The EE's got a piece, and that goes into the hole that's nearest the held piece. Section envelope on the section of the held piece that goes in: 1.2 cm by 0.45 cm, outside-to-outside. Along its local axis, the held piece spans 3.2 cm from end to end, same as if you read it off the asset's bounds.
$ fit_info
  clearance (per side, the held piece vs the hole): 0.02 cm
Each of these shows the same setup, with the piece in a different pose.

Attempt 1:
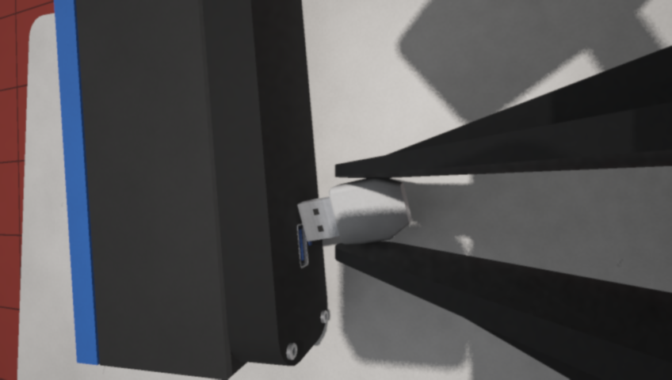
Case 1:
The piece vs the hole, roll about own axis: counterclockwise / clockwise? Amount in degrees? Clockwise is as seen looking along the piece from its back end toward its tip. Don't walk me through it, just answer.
Counterclockwise, 9°
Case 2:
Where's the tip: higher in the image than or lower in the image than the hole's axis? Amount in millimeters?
Higher, 7.3 mm
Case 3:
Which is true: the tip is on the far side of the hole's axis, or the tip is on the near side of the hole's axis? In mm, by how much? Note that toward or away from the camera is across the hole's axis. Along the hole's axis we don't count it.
Far side, 0.4 mm
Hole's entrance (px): (302, 245)
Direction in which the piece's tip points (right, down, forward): [-0.91, 0.20, 0.37]

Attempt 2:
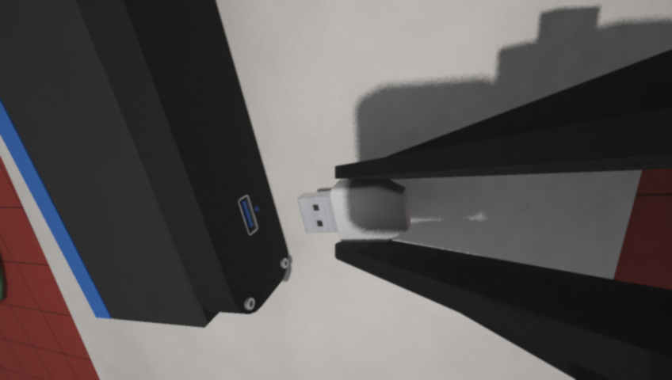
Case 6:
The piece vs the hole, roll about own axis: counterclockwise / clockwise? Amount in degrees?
Counterclockwise, 2°
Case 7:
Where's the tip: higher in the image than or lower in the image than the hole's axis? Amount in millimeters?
Lower, 0.7 mm
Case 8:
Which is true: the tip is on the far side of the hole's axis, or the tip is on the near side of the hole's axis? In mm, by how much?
Near side, 1.4 mm
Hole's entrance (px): (248, 215)
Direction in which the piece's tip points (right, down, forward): [-0.92, 0.07, 0.39]

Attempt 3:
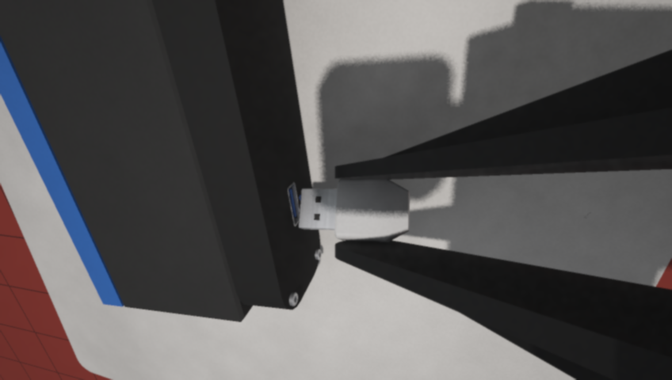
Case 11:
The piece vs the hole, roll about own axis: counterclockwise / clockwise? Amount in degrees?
Clockwise, 35°
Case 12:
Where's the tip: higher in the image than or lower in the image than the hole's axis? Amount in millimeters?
Lower, 1.4 mm
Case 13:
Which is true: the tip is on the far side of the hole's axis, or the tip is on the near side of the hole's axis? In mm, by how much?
Near side, 1.8 mm
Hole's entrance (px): (294, 204)
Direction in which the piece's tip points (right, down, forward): [-0.96, 0.00, 0.29]

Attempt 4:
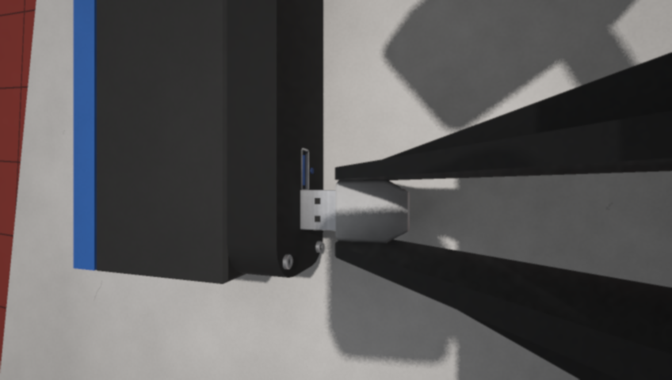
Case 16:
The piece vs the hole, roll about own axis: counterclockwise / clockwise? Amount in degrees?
0°
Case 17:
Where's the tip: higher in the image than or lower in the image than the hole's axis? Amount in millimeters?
Lower, 12.3 mm
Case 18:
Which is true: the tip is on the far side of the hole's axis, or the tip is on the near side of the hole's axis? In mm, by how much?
Near side, 2.2 mm
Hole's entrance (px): (305, 170)
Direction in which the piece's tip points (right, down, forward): [-0.95, 0.00, 0.31]

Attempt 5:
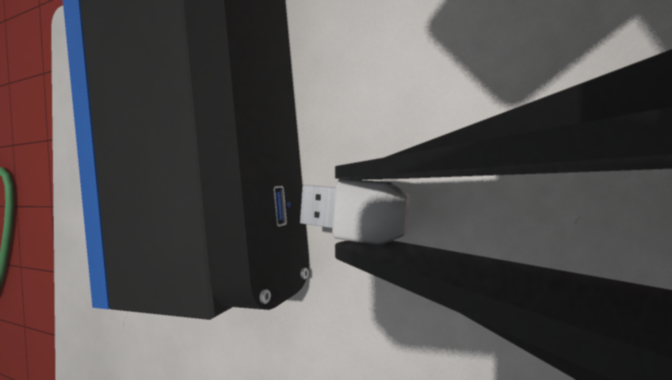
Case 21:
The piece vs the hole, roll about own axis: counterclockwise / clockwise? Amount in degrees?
Clockwise, 2°
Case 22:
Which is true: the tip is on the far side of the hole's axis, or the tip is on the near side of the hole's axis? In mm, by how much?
Near side, 3.9 mm
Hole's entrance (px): (280, 205)
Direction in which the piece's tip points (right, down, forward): [-0.92, -0.08, 0.39]
